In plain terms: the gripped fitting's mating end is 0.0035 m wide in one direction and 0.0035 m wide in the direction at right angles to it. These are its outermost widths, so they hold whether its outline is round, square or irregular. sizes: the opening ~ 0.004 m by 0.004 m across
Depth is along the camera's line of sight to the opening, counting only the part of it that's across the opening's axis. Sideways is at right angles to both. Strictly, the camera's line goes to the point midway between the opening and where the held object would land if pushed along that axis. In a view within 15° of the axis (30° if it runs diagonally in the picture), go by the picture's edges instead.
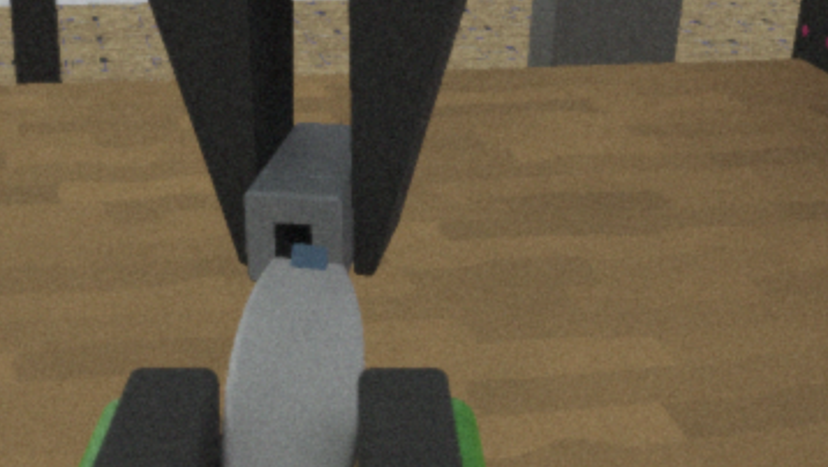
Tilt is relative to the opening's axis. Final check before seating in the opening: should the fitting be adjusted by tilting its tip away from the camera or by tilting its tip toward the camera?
It should be adjusted by tilting its tip 11° toward the camera.
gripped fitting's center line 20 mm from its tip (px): (301,328)
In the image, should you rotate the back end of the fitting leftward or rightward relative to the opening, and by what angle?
Leftward, 6°
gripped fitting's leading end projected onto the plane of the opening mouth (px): (318,243)
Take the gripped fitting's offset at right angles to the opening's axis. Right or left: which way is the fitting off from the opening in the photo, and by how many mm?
Right, 2 mm
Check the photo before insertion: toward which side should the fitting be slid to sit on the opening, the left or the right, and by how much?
The left, 2 mm
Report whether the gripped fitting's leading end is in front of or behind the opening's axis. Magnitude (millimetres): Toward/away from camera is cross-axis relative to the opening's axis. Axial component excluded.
in front, 1 mm
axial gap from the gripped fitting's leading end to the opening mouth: 5 mm
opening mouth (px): (293,241)
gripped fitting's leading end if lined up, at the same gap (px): (282,259)
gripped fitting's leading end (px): (308,261)
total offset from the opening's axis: 3 mm
